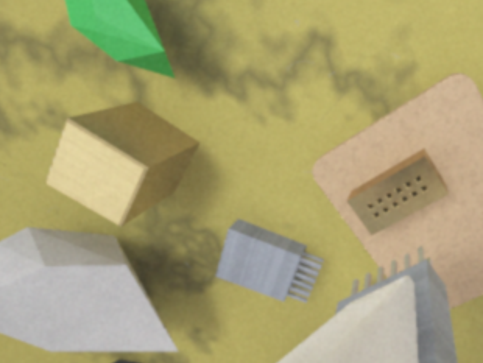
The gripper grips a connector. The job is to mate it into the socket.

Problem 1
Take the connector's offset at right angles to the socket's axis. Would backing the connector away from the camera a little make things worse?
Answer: Yes
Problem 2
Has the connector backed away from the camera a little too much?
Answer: Yes
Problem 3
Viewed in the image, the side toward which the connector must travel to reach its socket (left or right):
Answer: Left
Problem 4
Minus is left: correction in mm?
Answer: -0.9 mm
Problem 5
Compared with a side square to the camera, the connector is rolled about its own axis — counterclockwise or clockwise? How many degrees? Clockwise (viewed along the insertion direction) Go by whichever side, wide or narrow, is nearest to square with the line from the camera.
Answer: 34° counterclockwise
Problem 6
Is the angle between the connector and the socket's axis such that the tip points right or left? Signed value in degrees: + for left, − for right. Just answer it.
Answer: 3
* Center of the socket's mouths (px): (396, 197)
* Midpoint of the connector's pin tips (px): (391, 270)
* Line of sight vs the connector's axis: 38°
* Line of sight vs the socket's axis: 23°
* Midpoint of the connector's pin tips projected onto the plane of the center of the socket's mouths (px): (398, 208)
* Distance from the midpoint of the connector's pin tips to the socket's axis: 3.5 mm
